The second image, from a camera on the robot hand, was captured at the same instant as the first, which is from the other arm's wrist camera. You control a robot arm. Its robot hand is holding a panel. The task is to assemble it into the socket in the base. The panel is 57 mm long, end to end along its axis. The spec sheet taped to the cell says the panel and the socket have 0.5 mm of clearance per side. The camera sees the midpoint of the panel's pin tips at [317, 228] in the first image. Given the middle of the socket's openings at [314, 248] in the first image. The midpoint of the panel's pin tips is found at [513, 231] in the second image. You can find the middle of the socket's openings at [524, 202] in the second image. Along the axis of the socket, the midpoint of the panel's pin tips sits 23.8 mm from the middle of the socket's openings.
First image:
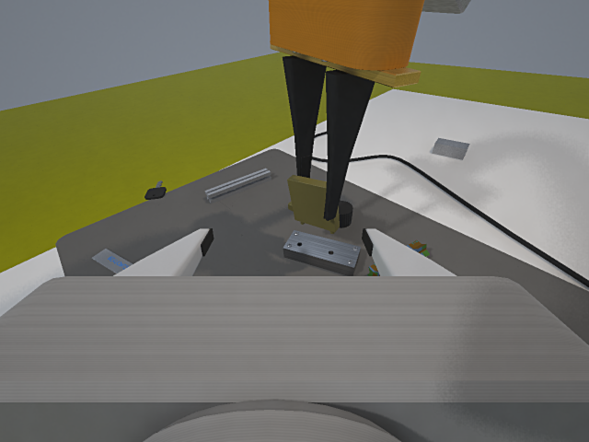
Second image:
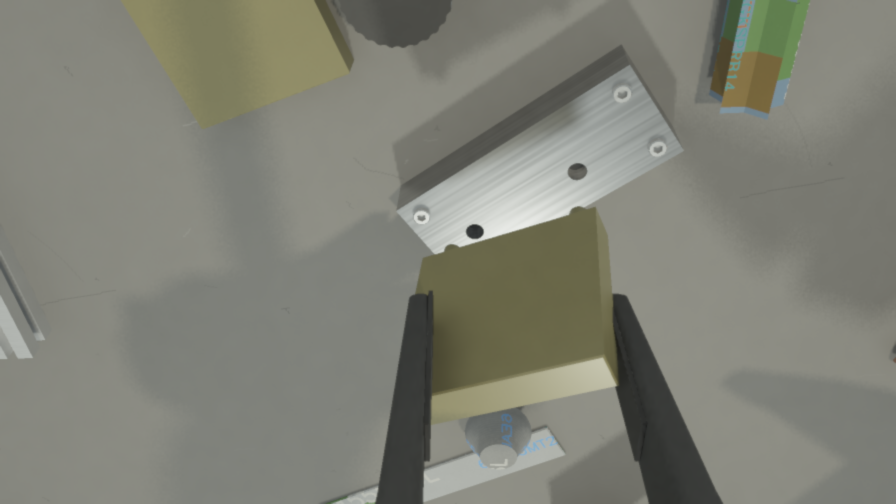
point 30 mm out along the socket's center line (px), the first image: [315, 227]
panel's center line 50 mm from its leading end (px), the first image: [311, 187]
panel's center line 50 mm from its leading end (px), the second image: [503, 372]
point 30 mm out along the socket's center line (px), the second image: [529, 261]
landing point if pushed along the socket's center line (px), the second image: [511, 186]
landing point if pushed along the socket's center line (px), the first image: [316, 244]

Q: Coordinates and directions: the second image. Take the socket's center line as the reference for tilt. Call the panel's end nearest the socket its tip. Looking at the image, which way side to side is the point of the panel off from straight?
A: Right

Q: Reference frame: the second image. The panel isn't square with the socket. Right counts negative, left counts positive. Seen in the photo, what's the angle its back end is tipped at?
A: 4.7°

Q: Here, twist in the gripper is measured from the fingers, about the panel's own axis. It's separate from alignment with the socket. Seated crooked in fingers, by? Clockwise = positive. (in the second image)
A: -25.3°

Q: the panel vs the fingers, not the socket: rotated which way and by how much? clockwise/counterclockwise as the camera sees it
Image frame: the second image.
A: counterclockwise, 25.3°

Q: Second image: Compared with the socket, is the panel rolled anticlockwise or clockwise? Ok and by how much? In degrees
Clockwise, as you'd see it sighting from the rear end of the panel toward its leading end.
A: clockwise, 11.5 degrees

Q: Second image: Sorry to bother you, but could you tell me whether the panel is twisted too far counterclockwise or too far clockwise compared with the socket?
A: Clockwise

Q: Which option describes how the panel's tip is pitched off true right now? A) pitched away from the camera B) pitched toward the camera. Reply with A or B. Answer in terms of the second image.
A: B

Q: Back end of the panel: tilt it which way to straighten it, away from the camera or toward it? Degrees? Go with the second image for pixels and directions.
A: Toward the camera, 4.2°

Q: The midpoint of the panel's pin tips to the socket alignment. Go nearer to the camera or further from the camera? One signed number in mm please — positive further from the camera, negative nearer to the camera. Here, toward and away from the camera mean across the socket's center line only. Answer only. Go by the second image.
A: +5.9
